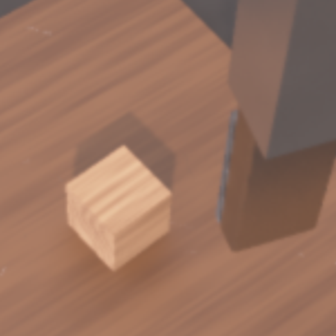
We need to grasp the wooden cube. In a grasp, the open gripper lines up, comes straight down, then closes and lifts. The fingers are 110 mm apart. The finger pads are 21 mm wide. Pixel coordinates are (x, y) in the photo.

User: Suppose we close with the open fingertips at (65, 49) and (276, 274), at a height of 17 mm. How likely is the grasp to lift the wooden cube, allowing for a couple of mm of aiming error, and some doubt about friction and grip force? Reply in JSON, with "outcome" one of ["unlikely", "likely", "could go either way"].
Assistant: {"outcome": "unlikely"}
